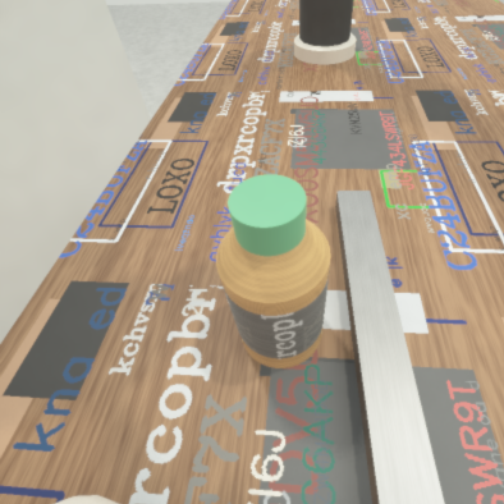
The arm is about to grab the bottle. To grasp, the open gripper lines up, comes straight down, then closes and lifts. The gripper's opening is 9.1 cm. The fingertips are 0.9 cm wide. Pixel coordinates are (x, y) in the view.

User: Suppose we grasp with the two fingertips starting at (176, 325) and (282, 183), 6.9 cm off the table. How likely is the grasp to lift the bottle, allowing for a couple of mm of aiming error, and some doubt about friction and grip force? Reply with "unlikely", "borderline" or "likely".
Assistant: borderline
